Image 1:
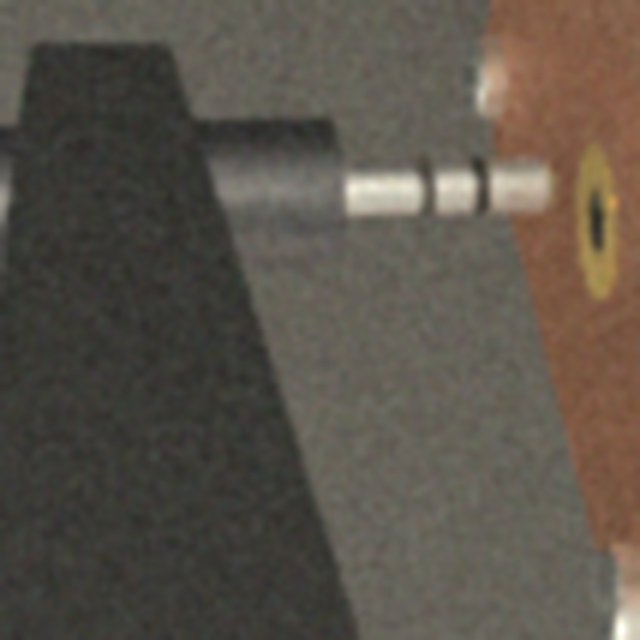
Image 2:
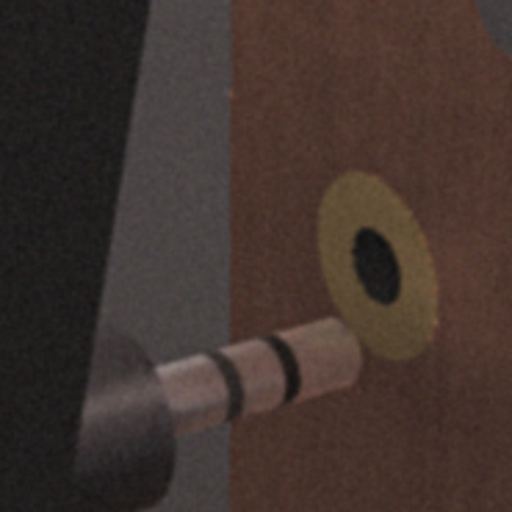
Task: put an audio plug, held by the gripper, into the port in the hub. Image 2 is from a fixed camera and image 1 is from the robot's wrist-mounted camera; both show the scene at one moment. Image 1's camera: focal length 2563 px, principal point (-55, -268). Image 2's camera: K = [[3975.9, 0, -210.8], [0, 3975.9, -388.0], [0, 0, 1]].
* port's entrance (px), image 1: (596, 221)
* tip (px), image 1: (548, 183)
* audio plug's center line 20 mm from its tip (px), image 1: (240, 192)
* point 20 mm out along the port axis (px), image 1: (280, 220)
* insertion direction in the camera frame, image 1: [1.00, 0.00, 0.00]
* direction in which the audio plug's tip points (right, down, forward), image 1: [1.00, -0.02, 0.03]
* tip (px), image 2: (346, 350)
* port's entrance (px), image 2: (376, 266)
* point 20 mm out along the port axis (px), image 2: (50, 370)
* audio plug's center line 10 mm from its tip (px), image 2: (186, 396)
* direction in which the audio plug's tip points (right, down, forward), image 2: [0.86, -0.14, 0.48]
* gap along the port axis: 2.2 mm
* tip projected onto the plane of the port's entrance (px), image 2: (381, 338)
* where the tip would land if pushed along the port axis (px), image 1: (583, 183)
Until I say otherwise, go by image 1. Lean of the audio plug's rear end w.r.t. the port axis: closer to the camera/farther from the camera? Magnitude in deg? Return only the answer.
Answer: closer, 2°
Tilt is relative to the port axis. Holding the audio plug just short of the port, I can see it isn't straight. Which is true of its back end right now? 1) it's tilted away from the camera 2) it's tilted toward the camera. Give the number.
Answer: 2
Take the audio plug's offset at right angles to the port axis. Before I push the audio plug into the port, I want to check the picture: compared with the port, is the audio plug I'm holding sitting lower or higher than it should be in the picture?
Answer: higher
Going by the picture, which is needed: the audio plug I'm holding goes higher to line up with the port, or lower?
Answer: lower
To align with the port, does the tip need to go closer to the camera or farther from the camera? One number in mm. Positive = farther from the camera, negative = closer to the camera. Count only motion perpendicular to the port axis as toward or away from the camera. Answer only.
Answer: -3.1
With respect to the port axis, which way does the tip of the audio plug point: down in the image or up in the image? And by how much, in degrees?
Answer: up, 2°
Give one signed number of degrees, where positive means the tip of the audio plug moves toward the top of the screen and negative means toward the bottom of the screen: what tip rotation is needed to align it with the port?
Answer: -2
